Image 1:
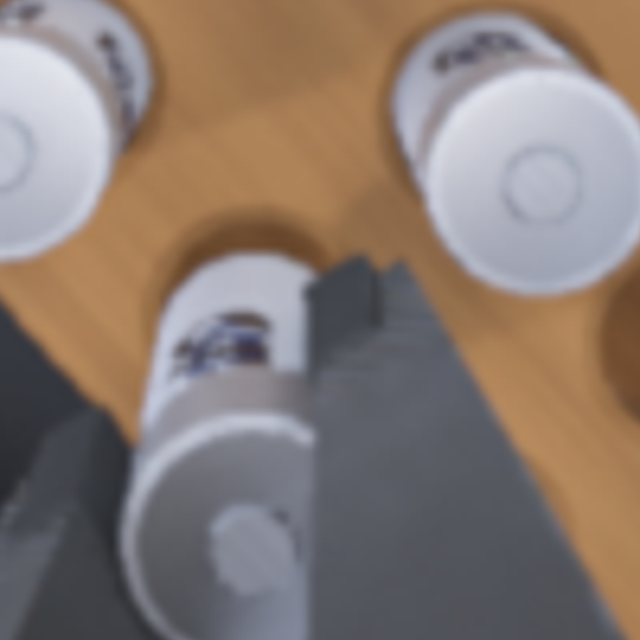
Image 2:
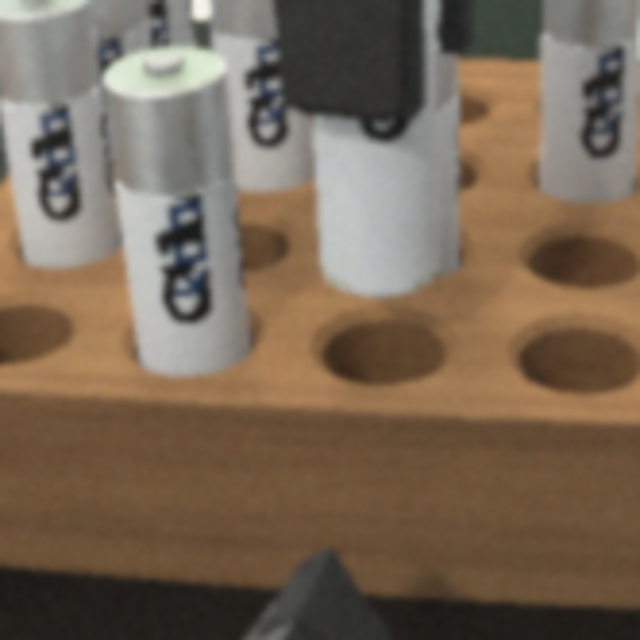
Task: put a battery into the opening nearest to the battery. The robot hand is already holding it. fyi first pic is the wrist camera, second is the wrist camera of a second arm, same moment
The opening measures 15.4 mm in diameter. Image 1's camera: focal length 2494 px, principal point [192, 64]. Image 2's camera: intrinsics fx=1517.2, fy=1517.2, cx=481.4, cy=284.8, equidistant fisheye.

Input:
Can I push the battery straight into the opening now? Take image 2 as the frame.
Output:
Yes. It's lined up and straight, so slide it straight in.
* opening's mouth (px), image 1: [257, 320]
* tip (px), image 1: [255, 349]
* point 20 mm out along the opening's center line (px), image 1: [254, 377]
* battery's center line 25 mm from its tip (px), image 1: [255, 432]
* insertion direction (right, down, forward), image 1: [0.04, -0.10, 0.99]
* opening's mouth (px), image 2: [383, 343]
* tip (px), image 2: [380, 268]
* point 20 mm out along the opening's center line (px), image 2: [378, 200]
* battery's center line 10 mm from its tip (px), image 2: [378, 193]
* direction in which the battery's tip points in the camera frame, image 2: [-0.01, 0.86, 0.51]
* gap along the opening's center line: 10.8 mm
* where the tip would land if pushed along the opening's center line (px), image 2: [383, 344]
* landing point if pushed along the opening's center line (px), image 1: [257, 320]
